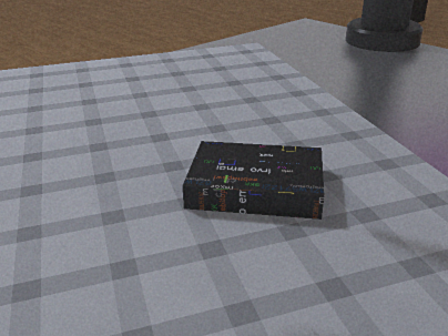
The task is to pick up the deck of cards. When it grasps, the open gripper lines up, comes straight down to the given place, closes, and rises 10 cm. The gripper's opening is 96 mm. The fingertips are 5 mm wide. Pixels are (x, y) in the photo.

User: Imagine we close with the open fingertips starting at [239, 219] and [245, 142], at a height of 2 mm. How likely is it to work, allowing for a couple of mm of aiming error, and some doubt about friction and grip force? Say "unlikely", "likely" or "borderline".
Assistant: likely
